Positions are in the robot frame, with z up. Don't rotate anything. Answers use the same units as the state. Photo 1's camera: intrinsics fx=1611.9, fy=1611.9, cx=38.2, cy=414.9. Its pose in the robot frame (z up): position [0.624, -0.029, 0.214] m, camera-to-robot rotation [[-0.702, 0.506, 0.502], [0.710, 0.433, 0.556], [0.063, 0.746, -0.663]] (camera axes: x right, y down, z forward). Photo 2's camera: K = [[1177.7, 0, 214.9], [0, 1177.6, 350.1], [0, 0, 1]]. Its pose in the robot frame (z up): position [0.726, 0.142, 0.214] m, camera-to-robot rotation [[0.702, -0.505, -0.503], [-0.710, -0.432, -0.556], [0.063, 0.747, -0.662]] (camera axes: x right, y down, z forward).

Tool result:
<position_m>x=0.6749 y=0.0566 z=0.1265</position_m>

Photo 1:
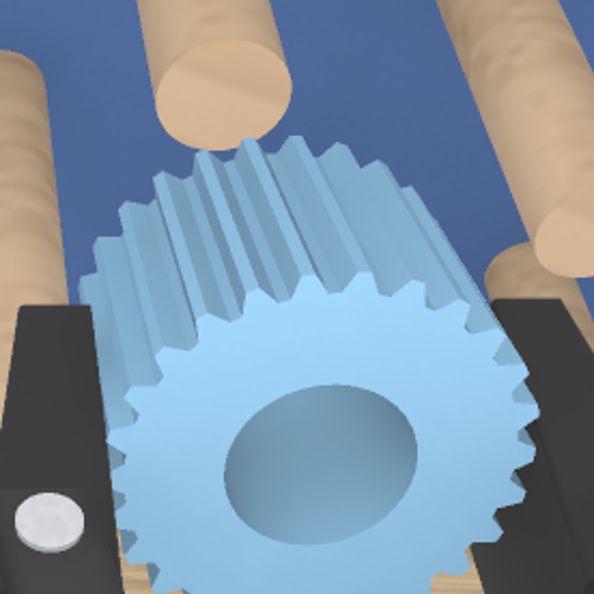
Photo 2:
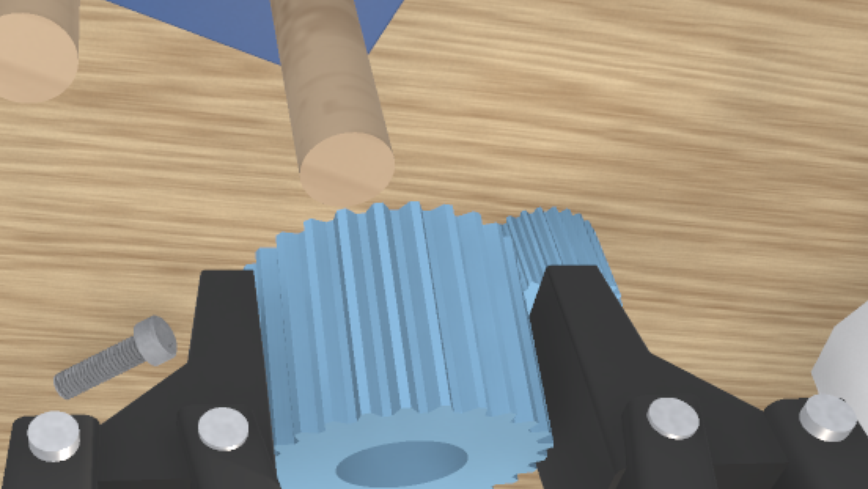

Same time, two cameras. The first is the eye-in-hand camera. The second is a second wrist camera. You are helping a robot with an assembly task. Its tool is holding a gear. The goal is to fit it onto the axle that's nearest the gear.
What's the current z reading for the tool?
0.1265 m
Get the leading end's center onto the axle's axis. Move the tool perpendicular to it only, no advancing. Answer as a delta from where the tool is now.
x=-0.0027 y=-0.0031 z=0.0000
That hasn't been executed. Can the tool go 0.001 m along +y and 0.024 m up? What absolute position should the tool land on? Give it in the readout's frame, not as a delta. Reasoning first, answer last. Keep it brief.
Now at x=0.6749 y=0.0566 z=0.1265
Move by x=0.0000 y=0.0010 z=0.0240
x: 0.6749 + 0.0000 = 0.6749
y: 0.0566 + 0.0010 = 0.0576
z: 0.1265 + 0.0240 = 0.1505
Answer: x=0.6749 y=0.0576 z=0.1505
